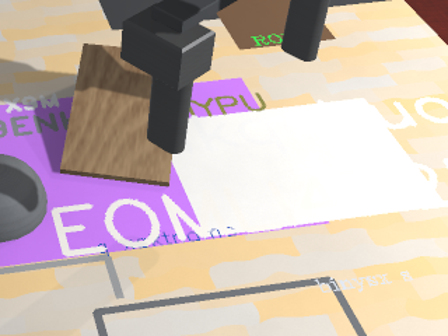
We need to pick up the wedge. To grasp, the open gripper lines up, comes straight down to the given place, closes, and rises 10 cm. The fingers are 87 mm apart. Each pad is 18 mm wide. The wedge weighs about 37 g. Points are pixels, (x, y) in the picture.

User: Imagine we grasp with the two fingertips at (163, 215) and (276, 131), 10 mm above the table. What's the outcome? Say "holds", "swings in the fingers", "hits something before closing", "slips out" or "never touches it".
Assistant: never touches it
